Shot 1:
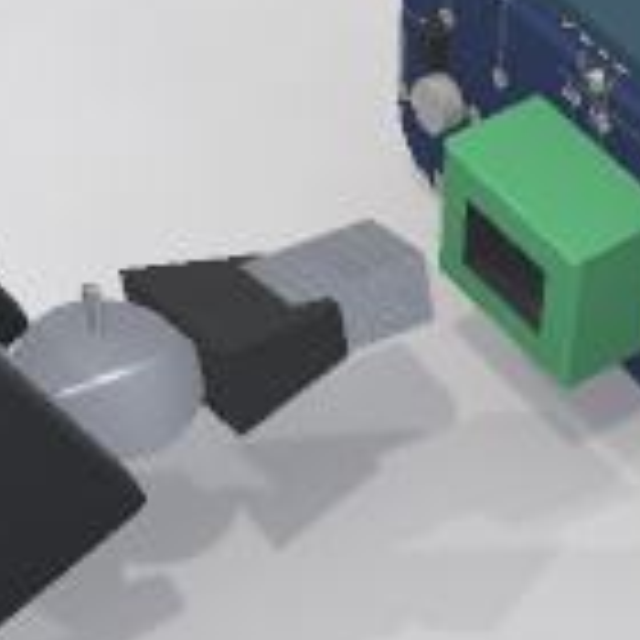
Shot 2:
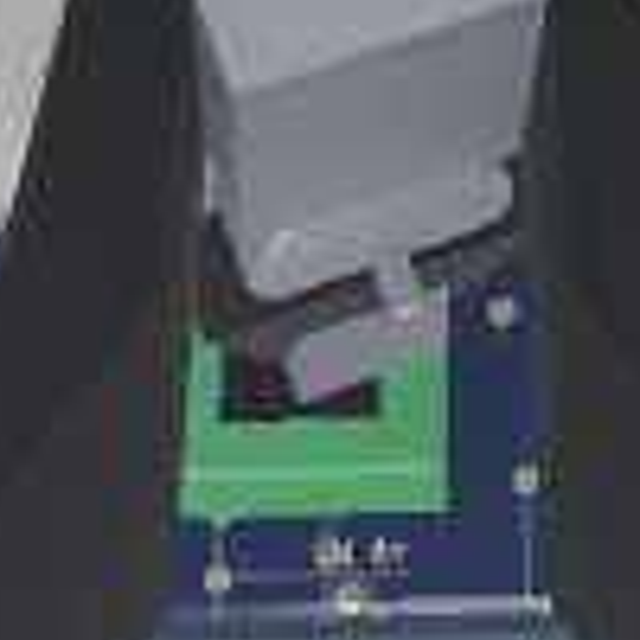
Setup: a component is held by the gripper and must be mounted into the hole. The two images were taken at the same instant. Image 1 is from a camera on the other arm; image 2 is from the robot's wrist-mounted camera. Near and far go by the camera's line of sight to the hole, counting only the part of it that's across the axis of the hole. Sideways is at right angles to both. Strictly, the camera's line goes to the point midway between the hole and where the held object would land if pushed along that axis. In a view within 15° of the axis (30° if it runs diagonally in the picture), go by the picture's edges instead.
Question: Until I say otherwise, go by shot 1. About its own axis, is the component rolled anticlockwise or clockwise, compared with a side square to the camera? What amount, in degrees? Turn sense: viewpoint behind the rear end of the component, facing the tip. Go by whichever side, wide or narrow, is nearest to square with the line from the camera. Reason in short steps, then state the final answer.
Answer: Across its tip, its midline runs from [398, 236] to [408, 299]
Square to the camera, that would run from [391, 234] to [414, 300]
So it's rolled about 27° clockwise
Answer: Clockwise, 27 degrees
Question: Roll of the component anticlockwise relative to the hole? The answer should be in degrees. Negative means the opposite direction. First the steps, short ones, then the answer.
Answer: Across its tip, its midline runs from [398, 236] to [408, 299]
Matched to the hole, that would run from [404, 241] to [402, 293]
So it's rolled about 20° anticlockwise
Answer: 20
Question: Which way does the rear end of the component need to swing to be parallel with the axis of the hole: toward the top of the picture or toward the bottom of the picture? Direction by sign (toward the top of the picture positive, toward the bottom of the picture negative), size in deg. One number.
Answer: -5
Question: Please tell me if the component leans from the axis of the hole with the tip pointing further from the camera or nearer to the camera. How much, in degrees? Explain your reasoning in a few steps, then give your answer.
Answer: Tip at [403, 267]
20 mm back along its center line: [160, 358]
If it were straight, that would be at [176, 379]
The difference has a component of 7.8 px further from the camera
At about 5.04 px/mm, that's 7.8 / 5.04 = 1.5 mm
Its rear end leans asin(1.5 / 20) = 4° that way, so its tip points nearer to the camera
Answer: Nearer, 4 degrees
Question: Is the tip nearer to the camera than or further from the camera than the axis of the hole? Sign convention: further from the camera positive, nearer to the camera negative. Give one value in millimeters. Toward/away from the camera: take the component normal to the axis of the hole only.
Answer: 2.2
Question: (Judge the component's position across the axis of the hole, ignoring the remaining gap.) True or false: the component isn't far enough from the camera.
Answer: False
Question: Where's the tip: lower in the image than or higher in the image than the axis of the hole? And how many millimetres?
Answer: Higher, 3.2 mm
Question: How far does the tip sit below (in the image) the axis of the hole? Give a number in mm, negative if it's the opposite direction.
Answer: -3.2
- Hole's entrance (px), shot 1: [503, 267]
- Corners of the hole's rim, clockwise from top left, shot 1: [466, 197], [546, 272], [539, 336], [462, 262]
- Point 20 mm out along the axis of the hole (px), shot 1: [281, 377]
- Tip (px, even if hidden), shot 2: [355, 336]
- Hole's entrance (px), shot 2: [301, 367]
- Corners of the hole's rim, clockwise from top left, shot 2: [222, 317], [382, 312], [382, 417], [218, 422]
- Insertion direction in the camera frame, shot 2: [0.06, 0.49, 0.87]
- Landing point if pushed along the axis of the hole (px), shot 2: [366, 370]
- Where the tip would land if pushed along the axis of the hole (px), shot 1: [472, 234]
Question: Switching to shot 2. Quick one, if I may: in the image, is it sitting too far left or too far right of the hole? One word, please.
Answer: right
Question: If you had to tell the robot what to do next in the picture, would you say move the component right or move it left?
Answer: I'd say move it left.
